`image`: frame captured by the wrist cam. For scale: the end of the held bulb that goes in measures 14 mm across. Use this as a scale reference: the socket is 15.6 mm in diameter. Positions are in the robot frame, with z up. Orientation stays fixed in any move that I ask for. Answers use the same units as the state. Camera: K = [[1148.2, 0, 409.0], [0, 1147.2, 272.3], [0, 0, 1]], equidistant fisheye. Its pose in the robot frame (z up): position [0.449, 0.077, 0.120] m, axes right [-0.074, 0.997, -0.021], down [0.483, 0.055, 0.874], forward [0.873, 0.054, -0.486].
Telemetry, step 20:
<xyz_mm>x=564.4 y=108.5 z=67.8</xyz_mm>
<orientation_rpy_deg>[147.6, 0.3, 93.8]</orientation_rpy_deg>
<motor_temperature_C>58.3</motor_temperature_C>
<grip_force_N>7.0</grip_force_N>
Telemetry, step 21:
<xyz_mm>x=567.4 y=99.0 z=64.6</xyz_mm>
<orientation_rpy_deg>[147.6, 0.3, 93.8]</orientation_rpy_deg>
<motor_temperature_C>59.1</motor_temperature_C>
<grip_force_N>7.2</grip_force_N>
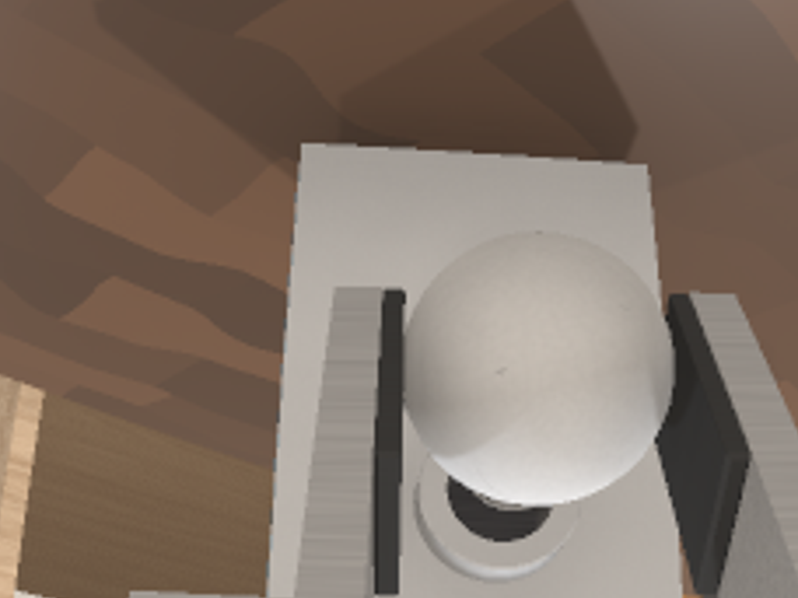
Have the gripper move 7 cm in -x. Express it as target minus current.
x=-70.0 y=0.0 z=0.0

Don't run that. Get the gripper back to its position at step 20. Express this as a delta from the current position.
x=-3.0 y=9.5 z=3.2

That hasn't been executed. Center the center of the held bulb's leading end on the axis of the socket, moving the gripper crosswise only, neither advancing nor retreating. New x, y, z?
x=567.4 y=98.8 z=65.5

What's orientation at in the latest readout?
[147.6, 0.3, 93.8]
